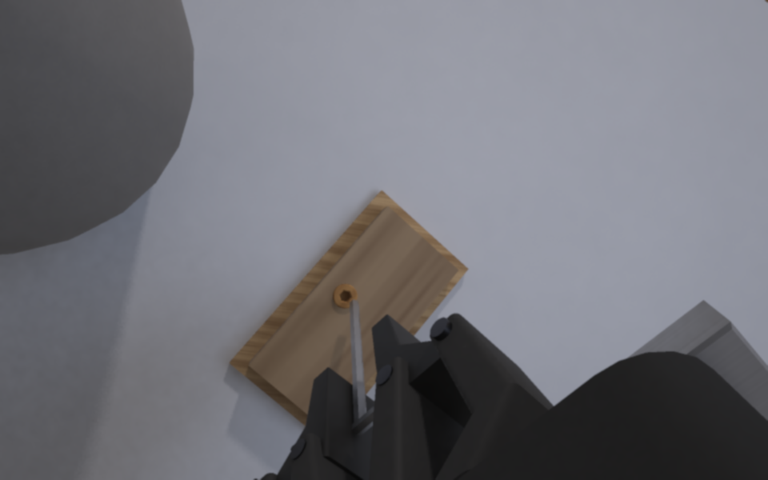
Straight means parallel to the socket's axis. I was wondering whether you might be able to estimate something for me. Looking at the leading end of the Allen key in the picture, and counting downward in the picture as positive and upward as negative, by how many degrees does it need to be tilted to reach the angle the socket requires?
+26.7°
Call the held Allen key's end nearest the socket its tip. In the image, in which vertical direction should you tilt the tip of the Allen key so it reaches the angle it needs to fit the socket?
Down
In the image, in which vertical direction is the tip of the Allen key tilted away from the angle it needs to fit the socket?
Up
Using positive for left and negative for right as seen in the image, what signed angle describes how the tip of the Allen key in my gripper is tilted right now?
-5.4°
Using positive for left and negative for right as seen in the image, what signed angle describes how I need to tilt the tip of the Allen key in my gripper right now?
5.4°
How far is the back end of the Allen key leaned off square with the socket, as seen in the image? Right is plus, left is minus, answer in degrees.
-5.4°
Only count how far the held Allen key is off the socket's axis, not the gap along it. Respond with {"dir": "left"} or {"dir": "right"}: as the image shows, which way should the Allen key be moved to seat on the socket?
{"dir": "left"}
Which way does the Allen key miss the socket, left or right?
right
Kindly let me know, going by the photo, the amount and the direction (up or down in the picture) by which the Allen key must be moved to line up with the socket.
Up, 2.1 mm
